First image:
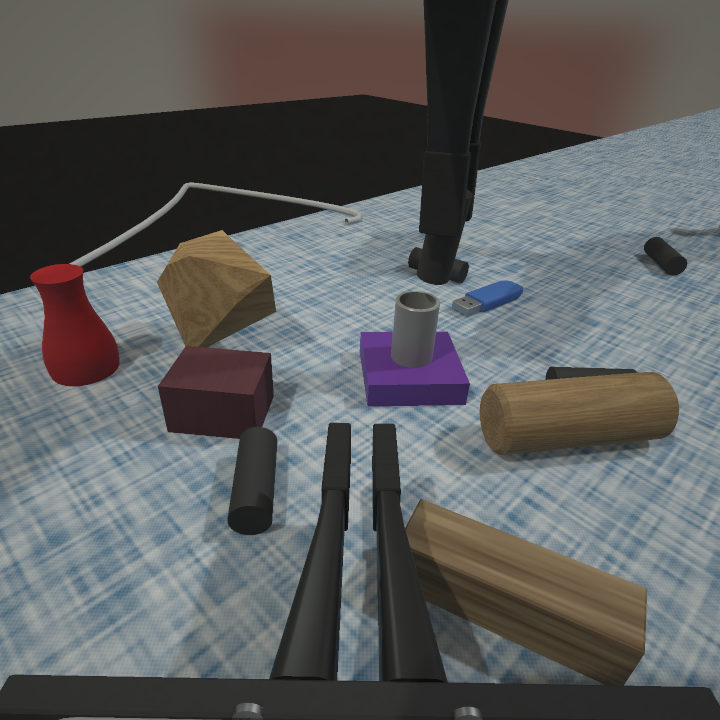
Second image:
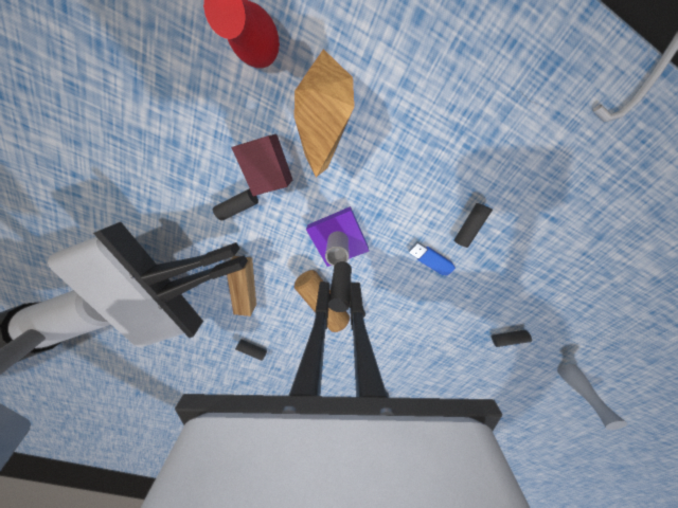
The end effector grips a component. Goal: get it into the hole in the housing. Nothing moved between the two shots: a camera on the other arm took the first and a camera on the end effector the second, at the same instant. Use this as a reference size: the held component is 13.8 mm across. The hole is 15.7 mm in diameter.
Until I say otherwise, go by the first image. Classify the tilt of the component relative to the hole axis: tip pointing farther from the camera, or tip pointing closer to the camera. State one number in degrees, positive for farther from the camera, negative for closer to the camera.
4
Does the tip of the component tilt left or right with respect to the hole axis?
left
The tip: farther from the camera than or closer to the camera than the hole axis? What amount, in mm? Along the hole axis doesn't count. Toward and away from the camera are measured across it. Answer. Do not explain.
farther, 4 mm
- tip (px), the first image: (432, 276)
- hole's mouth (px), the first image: (417, 300)
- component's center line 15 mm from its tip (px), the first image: (441, 243)
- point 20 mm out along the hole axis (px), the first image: (423, 255)
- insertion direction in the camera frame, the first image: [-0.04, 0.83, 0.56]
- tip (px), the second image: (342, 268)
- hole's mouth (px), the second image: (337, 257)
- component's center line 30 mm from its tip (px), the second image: (339, 298)
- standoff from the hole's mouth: 10 mm
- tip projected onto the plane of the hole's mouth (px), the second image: (342, 261)
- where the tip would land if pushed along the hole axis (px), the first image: (430, 297)
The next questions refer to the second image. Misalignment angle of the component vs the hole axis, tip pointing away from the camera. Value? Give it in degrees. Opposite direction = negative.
-7
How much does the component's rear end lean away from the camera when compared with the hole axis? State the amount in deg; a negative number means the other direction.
7
